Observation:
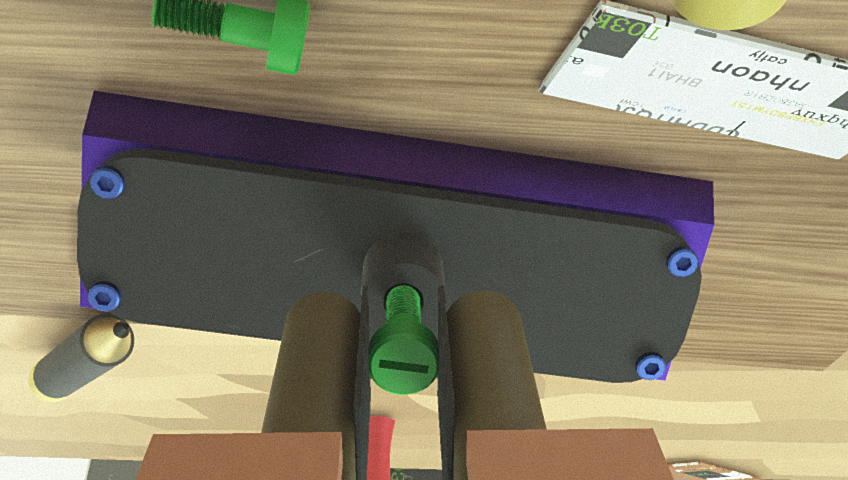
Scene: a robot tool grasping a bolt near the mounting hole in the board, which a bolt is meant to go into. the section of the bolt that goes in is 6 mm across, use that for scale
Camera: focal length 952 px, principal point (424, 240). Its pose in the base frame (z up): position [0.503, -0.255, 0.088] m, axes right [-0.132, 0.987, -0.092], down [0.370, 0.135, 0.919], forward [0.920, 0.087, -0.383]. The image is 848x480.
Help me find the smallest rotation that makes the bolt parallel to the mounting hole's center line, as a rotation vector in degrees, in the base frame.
[0, 0, 0]

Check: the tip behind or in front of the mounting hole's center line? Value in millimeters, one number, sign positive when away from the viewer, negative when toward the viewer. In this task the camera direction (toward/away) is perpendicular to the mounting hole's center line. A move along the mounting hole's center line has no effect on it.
-0.6

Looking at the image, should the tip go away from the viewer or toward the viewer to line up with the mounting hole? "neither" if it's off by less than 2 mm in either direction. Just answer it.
neither

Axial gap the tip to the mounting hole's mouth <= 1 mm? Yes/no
Yes
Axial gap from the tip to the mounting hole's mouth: 0.2 mm
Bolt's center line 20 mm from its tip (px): (403, 358)
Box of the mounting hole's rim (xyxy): [382, 283, 424, 319]
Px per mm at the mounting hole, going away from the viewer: 4.9

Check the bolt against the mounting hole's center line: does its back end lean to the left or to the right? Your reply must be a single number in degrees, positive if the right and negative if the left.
0
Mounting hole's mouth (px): (403, 301)
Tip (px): (403, 299)

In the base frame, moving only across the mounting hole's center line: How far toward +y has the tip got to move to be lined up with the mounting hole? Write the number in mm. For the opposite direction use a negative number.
+0.1
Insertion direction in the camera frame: [-0.02, -0.42, 0.91]
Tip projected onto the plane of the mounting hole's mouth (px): (403, 299)

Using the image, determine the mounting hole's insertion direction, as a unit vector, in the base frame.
[0.68, 0.00, -0.73]
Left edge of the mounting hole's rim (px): (382, 302)
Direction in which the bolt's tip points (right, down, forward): [-0.02, -0.41, 0.91]
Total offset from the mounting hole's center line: 0.6 mm
